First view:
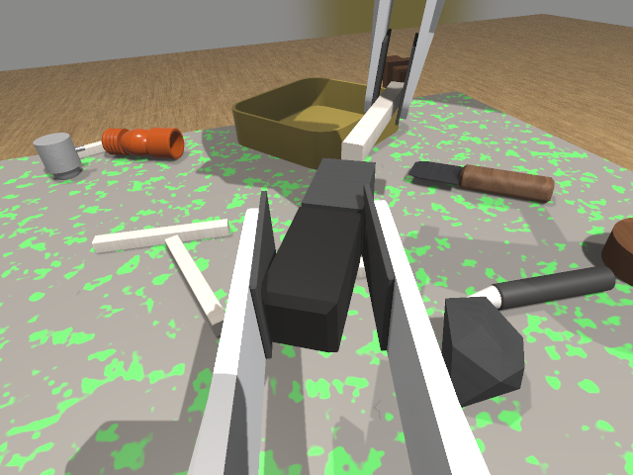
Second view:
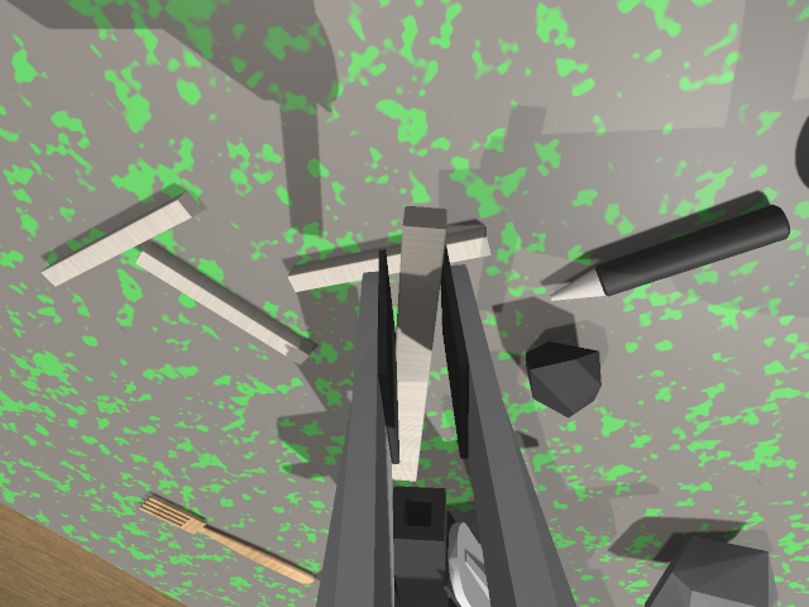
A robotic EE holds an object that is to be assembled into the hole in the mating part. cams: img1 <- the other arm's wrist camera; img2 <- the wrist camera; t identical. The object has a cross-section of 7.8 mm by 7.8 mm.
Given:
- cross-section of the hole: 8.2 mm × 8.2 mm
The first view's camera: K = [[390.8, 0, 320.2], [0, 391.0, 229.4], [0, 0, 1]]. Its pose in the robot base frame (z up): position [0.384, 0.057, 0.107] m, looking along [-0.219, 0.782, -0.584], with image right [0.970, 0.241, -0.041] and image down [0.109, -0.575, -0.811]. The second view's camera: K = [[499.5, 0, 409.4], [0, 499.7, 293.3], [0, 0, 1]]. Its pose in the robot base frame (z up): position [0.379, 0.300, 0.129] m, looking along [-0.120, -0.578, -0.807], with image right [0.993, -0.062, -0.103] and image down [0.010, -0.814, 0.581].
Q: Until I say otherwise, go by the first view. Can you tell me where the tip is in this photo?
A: (351, 153)

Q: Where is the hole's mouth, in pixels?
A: (348, 182)

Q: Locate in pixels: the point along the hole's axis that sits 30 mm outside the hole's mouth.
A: (363, 140)

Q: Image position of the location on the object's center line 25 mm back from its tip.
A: (370, 127)

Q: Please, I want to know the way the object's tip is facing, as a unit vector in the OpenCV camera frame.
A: [-0.36, 0.56, -0.74]

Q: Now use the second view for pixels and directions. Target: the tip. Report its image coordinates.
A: (402, 467)

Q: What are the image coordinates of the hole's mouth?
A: (417, 512)

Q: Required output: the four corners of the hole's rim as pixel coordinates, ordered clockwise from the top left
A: (405, 498), (432, 499), (430, 526), (402, 525)

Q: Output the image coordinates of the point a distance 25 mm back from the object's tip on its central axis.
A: (408, 405)

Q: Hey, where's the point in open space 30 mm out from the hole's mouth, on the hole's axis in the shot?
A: (410, 452)

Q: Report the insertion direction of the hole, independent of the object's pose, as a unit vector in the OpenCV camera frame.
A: [0.07, 0.78, 0.62]

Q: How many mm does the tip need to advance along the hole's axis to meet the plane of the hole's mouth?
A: 21.2 mm

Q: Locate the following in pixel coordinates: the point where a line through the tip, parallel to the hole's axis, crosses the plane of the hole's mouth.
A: (408, 507)

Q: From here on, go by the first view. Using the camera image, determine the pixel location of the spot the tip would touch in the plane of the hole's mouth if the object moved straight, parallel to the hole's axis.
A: (339, 185)

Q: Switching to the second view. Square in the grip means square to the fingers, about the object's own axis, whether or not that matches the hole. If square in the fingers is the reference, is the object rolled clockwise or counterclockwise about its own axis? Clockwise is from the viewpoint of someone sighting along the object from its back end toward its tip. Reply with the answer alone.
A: clockwise

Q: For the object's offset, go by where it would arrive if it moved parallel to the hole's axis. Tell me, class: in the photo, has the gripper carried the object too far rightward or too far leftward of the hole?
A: It has carried it too far leftward.

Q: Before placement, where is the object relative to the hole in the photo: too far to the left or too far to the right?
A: It's too far to the left.

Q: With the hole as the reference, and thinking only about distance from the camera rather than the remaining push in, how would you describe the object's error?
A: Further from the camera than the target

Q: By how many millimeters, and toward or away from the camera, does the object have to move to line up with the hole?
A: 1.8 mm toward the camera.

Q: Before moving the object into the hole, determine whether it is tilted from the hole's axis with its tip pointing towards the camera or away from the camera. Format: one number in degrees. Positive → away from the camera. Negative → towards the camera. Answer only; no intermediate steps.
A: -0.9

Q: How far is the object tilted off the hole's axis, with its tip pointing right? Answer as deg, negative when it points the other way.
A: -7.6

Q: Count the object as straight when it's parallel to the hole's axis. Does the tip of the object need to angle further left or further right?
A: Further right
